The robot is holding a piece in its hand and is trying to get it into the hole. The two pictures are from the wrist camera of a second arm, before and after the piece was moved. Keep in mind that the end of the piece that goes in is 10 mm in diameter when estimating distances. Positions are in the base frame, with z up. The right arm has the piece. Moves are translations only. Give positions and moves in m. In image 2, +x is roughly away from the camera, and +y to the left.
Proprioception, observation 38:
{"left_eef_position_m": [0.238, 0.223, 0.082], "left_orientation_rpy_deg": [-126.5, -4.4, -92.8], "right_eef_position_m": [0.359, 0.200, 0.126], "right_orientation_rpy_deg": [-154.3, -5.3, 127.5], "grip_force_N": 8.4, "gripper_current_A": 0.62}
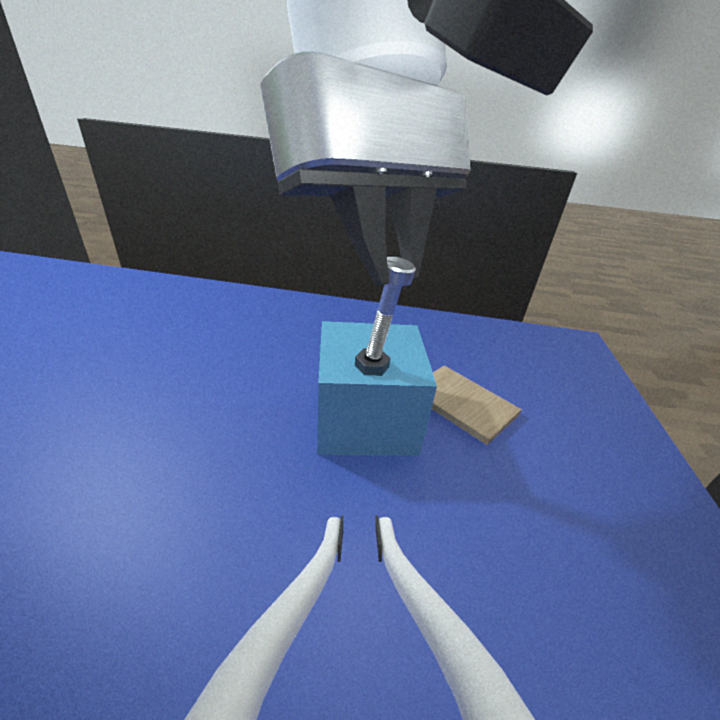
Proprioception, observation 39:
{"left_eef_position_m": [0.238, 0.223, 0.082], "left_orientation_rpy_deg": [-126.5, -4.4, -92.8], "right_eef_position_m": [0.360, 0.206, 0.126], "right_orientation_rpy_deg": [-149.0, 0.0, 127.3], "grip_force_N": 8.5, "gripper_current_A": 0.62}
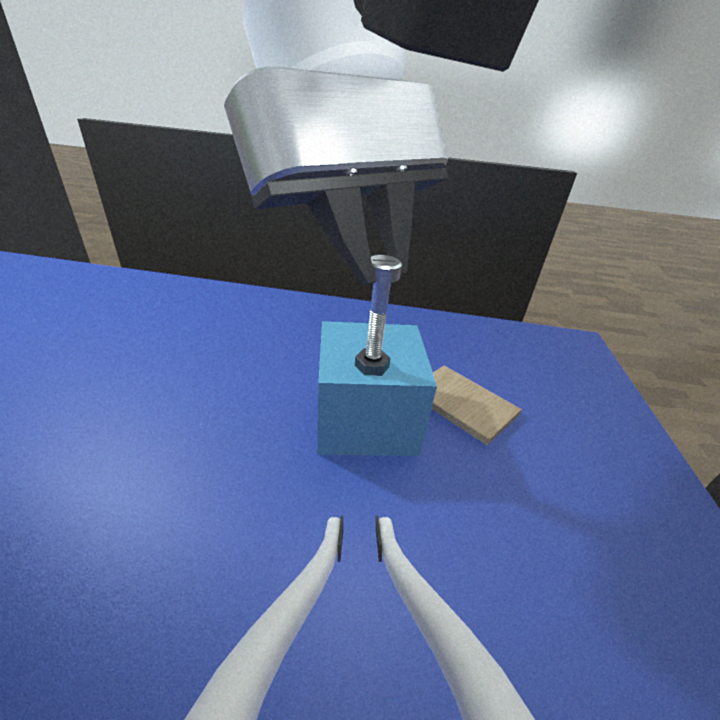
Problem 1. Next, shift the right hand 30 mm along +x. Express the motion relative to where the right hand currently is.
[0.030, 0.000, 0.000]
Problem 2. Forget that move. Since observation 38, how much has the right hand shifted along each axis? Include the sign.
[0.001, 0.006, 0.000]
